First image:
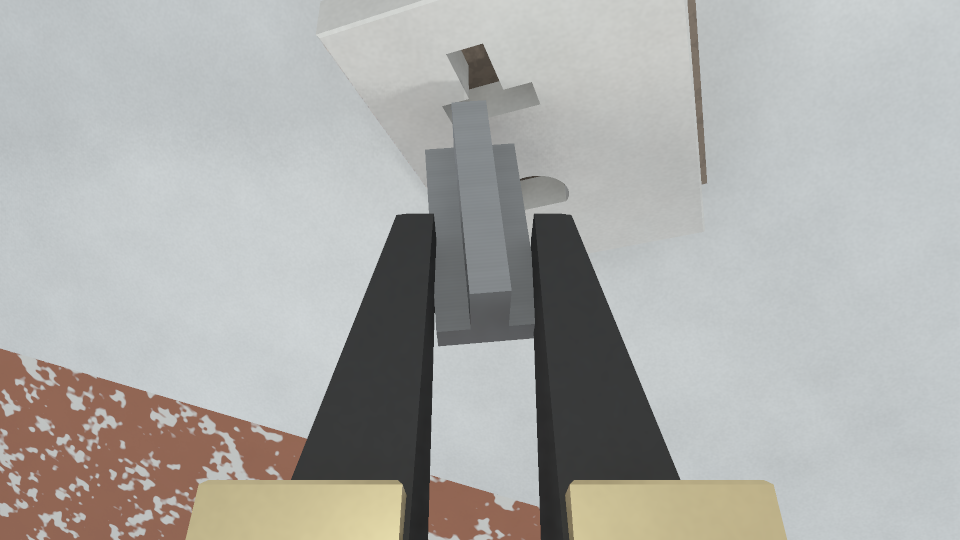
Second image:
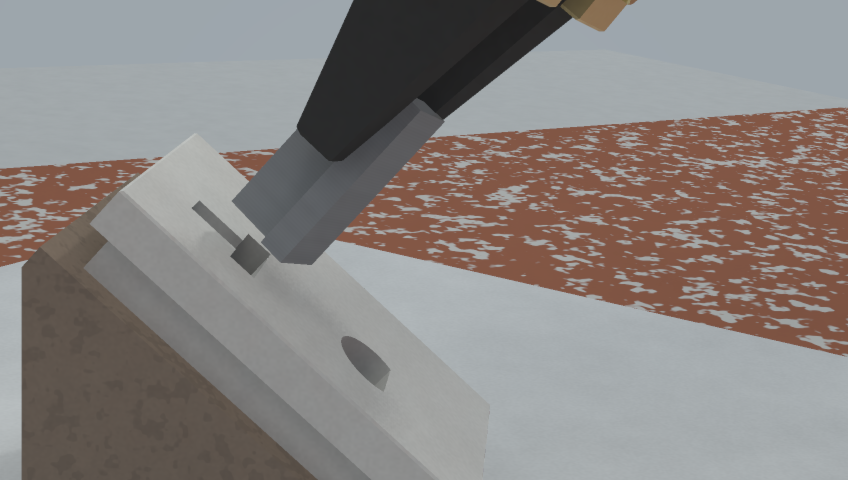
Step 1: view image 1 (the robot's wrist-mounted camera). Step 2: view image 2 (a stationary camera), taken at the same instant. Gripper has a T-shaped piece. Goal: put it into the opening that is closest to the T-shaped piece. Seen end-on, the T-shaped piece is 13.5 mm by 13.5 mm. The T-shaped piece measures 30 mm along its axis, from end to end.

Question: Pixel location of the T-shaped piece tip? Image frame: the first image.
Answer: (469, 135)
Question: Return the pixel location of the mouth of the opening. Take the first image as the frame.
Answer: (481, 84)
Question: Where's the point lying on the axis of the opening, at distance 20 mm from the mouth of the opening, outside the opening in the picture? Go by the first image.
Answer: (485, 197)
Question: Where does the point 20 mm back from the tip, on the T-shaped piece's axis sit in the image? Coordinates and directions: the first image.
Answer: (482, 248)
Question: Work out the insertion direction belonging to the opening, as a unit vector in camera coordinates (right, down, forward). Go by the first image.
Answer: [-0.02, -0.88, 0.48]
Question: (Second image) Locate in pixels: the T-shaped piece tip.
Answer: (266, 232)
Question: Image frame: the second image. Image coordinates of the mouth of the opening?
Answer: (229, 235)
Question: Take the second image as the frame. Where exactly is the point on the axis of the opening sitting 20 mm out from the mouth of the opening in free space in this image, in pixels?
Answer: (315, 143)
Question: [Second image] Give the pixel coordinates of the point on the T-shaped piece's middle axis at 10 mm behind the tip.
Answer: (310, 185)
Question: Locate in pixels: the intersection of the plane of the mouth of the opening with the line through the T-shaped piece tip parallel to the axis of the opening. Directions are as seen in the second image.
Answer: (243, 257)
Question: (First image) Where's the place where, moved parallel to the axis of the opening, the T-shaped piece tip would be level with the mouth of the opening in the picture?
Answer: (468, 107)
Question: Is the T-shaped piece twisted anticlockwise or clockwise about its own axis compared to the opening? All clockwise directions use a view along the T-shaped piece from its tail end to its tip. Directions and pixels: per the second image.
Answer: clockwise
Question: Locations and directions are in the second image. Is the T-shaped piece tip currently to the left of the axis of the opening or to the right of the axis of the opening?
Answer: right
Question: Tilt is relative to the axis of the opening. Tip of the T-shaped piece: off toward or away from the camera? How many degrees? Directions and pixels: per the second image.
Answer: Toward, 4°
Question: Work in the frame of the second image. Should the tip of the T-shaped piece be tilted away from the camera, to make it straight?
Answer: Yes
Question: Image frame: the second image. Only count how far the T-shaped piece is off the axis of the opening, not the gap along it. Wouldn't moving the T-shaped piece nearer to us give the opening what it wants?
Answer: No
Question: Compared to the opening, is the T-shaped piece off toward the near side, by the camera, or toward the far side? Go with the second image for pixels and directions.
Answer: Toward the near side, 3 mm.
